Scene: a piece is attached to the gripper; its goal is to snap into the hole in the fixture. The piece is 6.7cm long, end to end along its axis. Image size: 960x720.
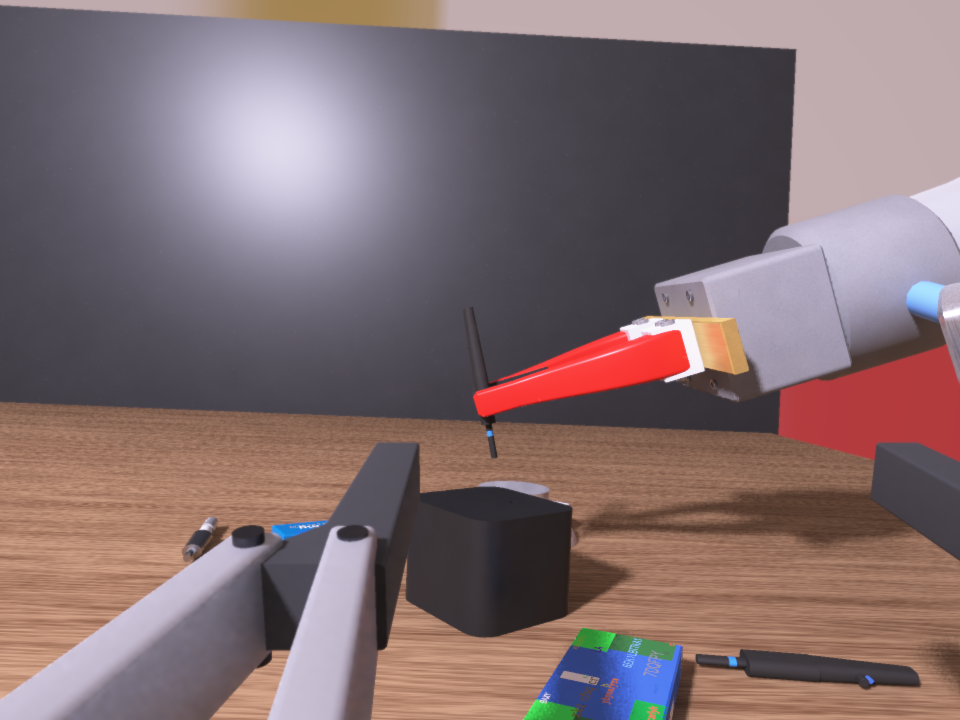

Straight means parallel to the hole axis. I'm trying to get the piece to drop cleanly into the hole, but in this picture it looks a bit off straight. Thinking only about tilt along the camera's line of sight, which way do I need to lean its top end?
Toward the camera
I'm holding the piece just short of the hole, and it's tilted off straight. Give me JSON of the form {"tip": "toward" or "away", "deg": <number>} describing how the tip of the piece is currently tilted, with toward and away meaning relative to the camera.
{"tip": "toward", "deg": 3}
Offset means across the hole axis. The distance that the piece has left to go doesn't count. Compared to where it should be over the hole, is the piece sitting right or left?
left
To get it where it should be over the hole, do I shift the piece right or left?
right
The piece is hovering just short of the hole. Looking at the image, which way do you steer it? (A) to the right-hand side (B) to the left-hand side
A
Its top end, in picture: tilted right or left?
left
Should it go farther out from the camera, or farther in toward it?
Farther in toward the camera, 29.2 mm.
